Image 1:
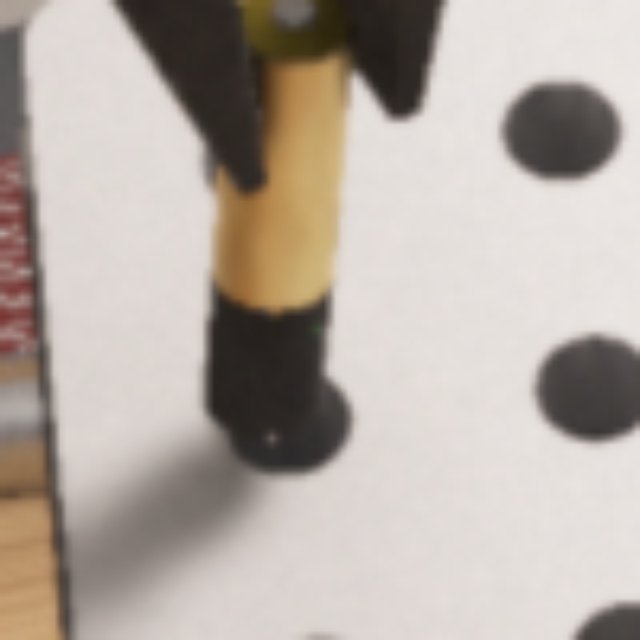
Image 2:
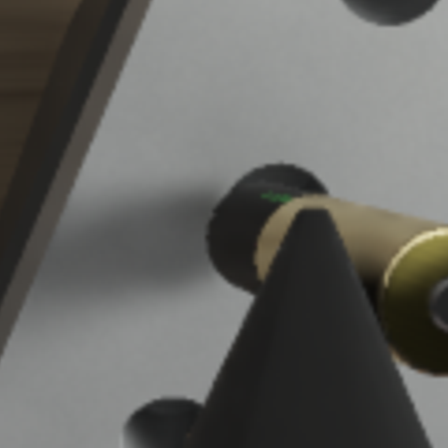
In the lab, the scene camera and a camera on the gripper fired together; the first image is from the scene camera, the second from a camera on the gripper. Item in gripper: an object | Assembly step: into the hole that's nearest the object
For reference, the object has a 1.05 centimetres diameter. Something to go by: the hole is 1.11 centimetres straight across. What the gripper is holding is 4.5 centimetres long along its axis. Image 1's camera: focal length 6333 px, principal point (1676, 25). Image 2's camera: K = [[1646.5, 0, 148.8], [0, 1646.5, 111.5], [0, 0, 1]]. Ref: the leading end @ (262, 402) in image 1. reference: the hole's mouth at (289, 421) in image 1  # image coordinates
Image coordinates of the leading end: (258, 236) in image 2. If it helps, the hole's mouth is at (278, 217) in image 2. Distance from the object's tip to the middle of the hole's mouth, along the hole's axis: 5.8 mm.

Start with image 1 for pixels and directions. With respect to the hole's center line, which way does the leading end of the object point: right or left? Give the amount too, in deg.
Left, 6.4°
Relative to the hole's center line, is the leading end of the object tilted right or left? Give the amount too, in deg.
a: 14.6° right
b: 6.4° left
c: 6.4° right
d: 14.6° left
b
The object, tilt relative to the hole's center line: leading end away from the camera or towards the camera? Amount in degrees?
Towards, 17.2°
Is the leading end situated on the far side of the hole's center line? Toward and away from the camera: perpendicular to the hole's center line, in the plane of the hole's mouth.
No
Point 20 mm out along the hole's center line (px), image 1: (281, 311)
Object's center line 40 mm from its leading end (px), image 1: (289, 57)
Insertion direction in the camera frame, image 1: [-0.15, 0.52, 0.84]
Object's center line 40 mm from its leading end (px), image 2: (425, 294)
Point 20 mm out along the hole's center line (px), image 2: (298, 291)
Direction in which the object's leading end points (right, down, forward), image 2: [-0.23, -0.03, 0.97]
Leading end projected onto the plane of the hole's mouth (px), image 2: (253, 217)
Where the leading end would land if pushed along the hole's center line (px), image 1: (264, 433)
